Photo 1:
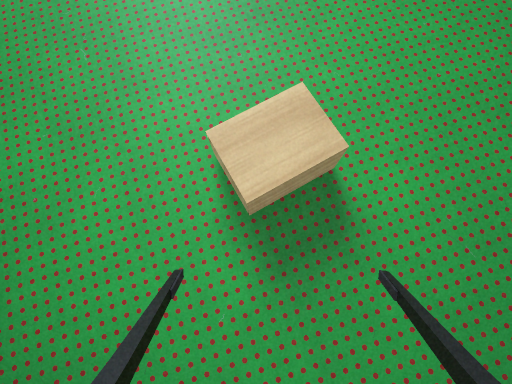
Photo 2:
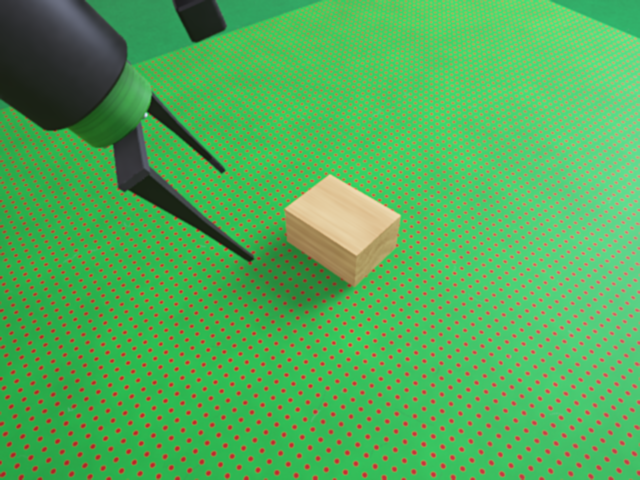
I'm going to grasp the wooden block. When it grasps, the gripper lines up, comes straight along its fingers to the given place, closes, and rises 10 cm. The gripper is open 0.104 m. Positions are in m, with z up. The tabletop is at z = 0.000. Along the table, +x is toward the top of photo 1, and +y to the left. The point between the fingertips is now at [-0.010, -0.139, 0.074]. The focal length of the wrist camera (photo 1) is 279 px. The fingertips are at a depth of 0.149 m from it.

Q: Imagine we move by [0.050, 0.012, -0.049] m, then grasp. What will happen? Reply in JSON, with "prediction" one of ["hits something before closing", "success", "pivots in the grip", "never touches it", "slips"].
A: {"prediction": "slips"}

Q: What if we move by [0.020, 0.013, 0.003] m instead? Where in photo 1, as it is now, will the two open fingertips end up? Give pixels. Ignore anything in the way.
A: [161, 235] and [352, 235]

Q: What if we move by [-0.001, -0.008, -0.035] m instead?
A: [209, 274] and [369, 275]

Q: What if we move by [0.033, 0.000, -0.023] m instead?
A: [196, 220] and [358, 220]

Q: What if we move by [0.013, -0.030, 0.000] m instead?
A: [239, 247] and [430, 248]

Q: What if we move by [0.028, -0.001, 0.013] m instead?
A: [183, 216] and [384, 216]

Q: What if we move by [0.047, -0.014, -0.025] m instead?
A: [219, 199] and [375, 199]

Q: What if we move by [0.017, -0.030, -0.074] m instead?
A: [246, 250] and [376, 251]

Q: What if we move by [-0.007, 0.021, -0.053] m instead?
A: [174, 282] and [320, 283]
